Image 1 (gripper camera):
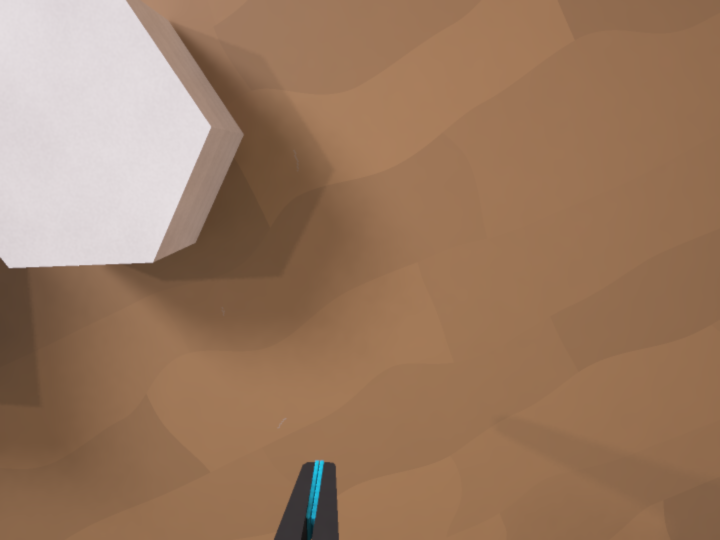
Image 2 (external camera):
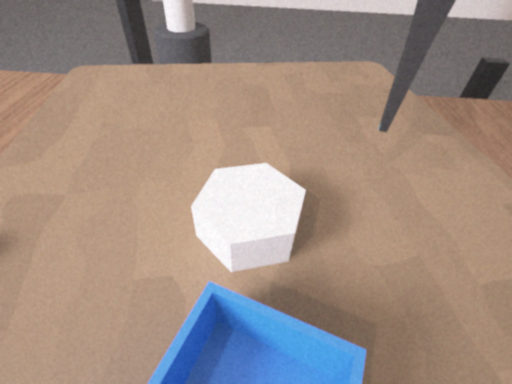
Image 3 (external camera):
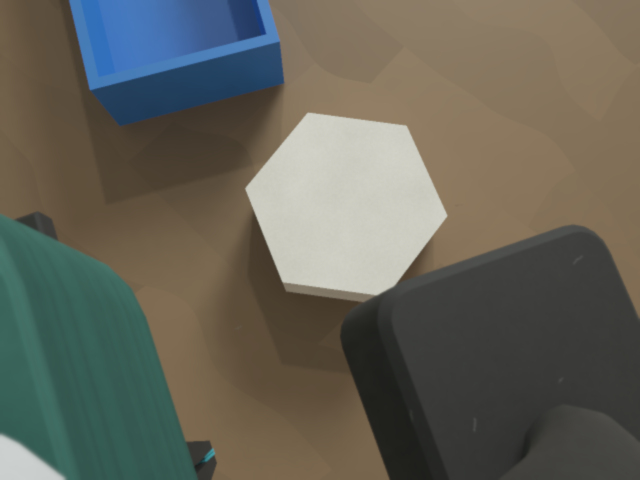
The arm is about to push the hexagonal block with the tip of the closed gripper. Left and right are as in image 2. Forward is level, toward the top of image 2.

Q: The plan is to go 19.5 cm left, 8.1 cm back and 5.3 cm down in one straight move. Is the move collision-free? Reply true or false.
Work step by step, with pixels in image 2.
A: Path of the gripper's tip: (382, 129) to (60, 275)
Height above the table: 5.9 cm to 0.6 cm
After 12.0 cm, a finger hits the hexagonal block at (220, 205).
Answer: false
